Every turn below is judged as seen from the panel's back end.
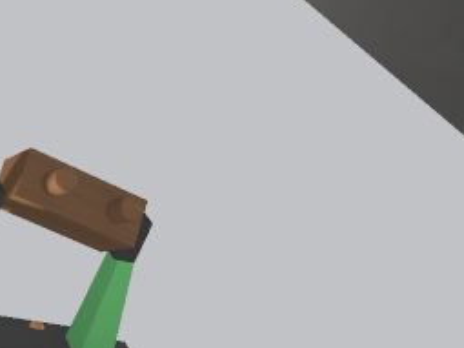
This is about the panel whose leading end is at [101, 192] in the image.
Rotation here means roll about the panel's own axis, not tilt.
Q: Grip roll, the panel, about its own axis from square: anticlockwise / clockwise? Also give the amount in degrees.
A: 12° anticlockwise

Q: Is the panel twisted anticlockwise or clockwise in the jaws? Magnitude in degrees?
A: 12° anticlockwise
